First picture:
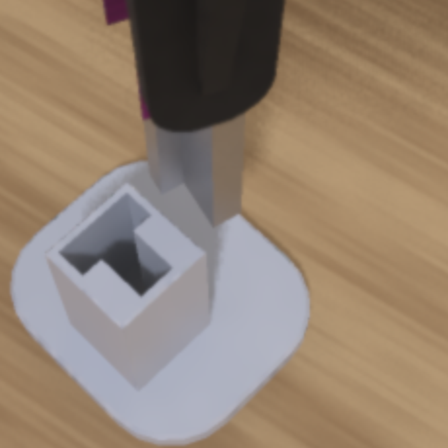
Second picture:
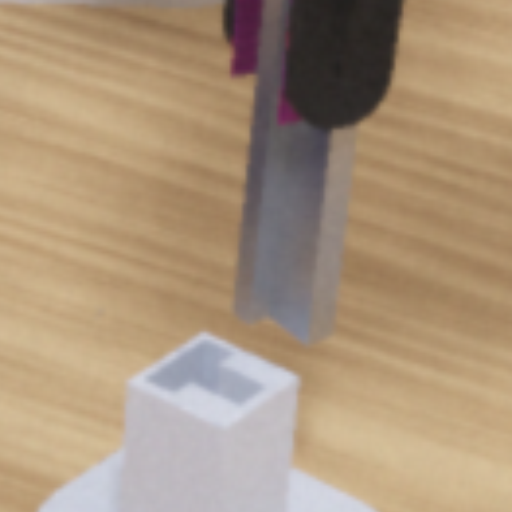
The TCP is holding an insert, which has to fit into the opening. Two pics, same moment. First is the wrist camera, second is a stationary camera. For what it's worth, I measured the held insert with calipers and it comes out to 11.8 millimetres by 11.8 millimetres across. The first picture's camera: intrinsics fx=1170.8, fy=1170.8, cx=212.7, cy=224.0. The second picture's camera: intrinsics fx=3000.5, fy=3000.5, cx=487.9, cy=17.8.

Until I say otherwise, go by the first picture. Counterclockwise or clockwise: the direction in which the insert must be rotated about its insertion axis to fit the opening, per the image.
counterclockwise
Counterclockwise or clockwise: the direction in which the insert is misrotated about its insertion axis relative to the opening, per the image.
clockwise
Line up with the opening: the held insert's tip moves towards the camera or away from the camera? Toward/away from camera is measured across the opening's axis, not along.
towards
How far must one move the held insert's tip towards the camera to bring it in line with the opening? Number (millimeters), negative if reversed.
6.7
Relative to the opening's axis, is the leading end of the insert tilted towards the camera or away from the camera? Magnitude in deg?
1° away
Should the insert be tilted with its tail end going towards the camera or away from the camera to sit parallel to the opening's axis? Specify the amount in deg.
1° away
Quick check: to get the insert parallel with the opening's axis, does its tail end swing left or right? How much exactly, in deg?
1° left
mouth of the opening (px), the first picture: [124, 251]
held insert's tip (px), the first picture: [206, 189]
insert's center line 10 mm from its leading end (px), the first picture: [205, 156]
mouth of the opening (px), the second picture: [213, 377]
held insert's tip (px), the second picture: [292, 322]
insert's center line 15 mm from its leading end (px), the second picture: [302, 229]
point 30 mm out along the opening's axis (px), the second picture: [228, 183]
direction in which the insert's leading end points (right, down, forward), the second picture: [-0.12, 0.88, 0.45]
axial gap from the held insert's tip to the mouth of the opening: 3.0 mm
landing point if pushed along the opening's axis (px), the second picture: [290, 341]
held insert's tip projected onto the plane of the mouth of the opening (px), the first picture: [206, 198]
